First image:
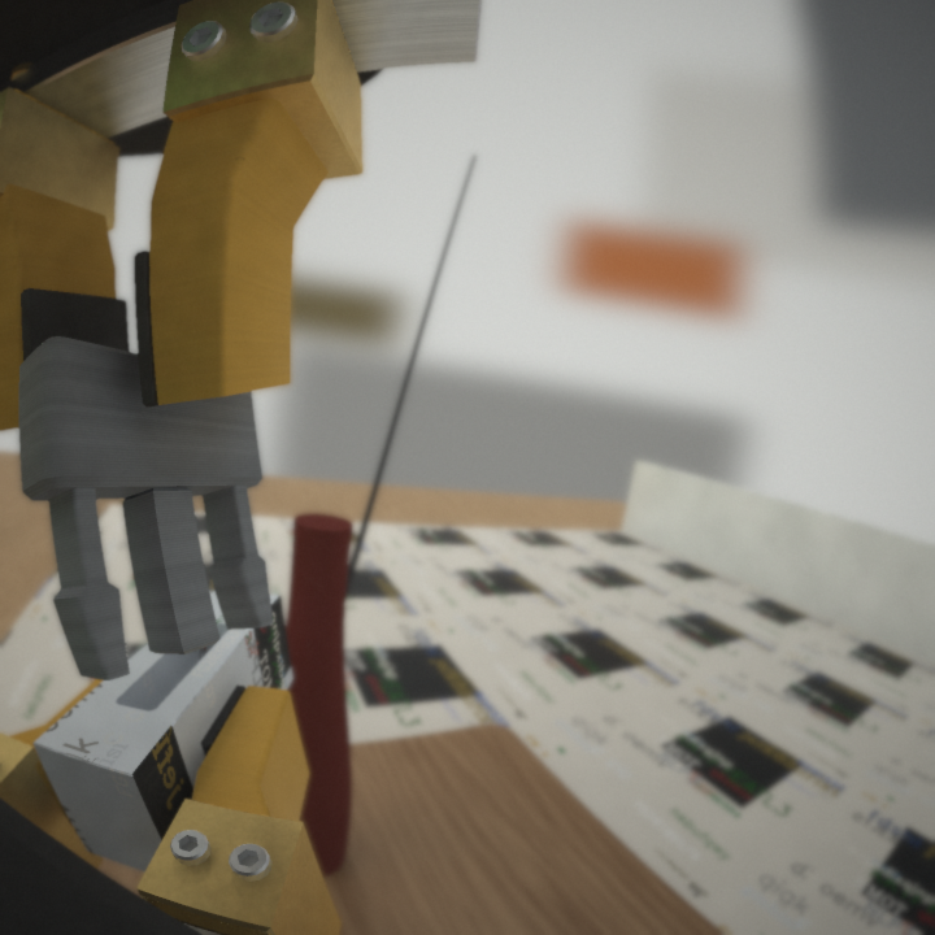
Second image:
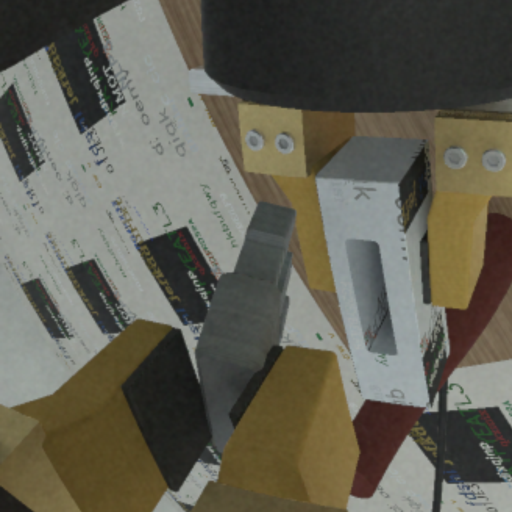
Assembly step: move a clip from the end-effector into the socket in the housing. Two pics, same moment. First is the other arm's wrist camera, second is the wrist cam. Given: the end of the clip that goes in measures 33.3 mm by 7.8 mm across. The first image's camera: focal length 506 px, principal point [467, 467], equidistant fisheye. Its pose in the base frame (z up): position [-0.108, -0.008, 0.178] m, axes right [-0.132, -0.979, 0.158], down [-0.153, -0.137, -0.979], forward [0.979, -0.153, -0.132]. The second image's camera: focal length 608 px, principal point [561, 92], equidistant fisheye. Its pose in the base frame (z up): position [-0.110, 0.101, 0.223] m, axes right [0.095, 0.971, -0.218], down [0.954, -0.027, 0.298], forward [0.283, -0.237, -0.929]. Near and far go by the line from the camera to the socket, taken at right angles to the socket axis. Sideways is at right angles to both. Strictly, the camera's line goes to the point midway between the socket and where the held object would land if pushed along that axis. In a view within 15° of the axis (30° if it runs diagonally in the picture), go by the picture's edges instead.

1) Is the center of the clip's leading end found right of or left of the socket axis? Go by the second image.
Left
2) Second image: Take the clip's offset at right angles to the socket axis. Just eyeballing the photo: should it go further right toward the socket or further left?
It should go further right.
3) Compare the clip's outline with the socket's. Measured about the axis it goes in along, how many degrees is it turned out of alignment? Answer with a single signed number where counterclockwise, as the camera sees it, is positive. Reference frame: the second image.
-19 degrees
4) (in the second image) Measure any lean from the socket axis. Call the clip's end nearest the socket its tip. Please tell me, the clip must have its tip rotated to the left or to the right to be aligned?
To the right.
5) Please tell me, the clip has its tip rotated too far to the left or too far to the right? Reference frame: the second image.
Too far to the left.
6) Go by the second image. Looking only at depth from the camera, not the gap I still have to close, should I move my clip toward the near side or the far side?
Toward the far side.
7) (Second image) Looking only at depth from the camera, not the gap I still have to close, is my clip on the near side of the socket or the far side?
It's on the near side.
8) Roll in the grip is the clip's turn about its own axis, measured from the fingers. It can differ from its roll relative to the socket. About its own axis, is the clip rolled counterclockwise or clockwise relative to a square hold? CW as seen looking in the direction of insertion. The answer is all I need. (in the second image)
Clockwise
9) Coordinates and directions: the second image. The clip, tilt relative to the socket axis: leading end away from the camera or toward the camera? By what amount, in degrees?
Toward, 4°
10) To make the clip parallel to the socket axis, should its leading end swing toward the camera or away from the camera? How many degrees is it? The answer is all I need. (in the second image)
Away, 4°
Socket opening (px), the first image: [179, 659]
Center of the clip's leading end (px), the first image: [185, 648]
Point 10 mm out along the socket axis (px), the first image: [168, 609]
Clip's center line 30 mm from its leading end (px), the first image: [149, 425]
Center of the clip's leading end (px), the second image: [274, 257]
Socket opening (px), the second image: [371, 300]
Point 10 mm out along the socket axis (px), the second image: [357, 327]
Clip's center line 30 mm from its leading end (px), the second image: [241, 378]
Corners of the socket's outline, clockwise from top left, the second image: [344, 237], [378, 241], [398, 356], [366, 352]
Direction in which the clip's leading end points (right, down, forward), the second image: [-0.13, -0.51, 0.85]
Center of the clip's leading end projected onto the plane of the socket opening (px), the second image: [300, 225]
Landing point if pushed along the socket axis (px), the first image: [205, 730]
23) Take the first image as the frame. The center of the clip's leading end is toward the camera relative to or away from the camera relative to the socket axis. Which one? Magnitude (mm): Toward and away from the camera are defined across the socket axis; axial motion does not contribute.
Toward, 23.9 mm
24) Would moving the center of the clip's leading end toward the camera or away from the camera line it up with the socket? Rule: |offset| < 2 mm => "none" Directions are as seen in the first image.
Away
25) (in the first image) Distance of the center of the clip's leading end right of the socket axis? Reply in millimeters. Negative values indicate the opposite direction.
+1.3
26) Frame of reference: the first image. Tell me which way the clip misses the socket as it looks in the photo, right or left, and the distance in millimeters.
Right, 1.3 millimeters
